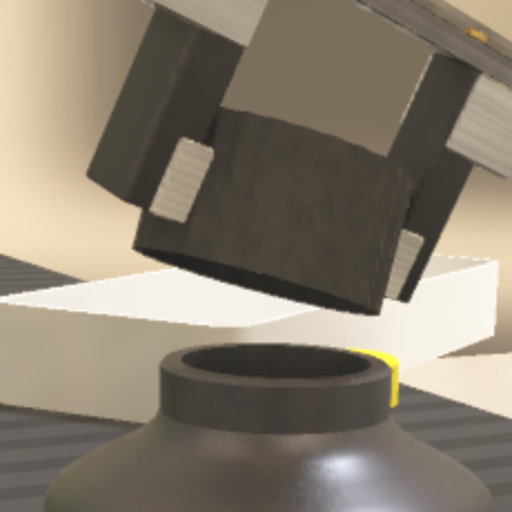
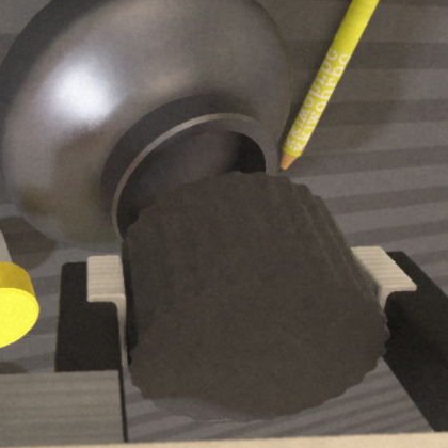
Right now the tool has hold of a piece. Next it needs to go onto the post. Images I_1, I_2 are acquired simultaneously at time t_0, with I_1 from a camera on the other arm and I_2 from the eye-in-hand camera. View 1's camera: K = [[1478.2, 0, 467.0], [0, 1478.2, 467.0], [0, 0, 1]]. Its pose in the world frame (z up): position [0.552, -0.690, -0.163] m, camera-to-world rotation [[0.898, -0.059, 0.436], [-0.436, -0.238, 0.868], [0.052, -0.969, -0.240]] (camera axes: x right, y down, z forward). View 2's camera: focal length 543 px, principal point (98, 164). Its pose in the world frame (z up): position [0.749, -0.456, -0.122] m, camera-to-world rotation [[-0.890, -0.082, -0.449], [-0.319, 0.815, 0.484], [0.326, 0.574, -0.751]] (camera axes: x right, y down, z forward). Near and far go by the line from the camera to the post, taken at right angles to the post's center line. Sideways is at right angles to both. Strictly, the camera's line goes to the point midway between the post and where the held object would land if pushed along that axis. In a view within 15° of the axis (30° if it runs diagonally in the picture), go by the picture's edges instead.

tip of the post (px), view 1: (277, 360)
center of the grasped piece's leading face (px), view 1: (257, 283)
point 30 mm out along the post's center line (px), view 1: (280, 222)
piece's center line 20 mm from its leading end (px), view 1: (280, 194)
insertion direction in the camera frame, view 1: [-0.05, 0.97, 0.24]
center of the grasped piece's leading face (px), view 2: (225, 253)
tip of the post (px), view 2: (199, 194)
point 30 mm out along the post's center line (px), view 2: (259, 274)
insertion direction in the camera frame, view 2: [-0.33, -0.57, 0.75]
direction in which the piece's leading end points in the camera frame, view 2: [-0.03, -0.62, 0.79]
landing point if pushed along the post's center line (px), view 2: (197, 213)
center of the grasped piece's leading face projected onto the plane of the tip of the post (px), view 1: (256, 355)
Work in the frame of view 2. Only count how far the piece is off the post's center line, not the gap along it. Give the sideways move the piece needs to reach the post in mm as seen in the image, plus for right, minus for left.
+3.5 mm
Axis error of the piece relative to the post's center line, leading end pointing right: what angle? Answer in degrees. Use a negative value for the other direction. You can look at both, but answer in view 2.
15
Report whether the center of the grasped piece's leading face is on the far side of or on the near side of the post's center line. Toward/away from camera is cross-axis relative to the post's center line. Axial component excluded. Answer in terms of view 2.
far side
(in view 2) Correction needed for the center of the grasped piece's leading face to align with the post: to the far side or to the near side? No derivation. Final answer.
near side
